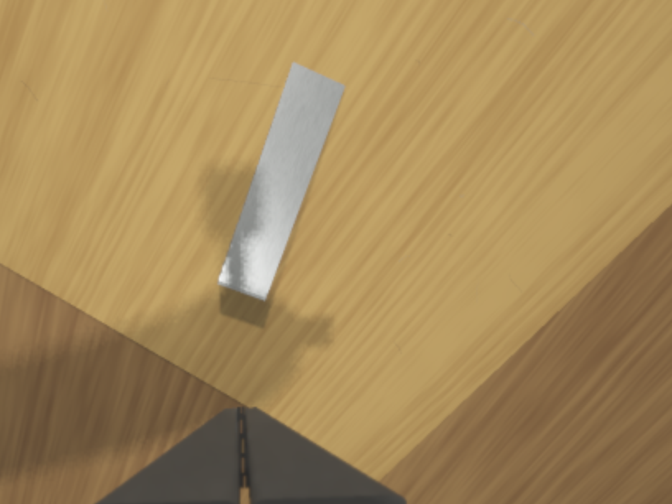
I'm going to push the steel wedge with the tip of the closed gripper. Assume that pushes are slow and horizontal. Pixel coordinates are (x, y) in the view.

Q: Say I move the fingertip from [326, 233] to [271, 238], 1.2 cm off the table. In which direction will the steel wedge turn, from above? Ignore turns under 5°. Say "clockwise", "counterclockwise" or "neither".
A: clockwise
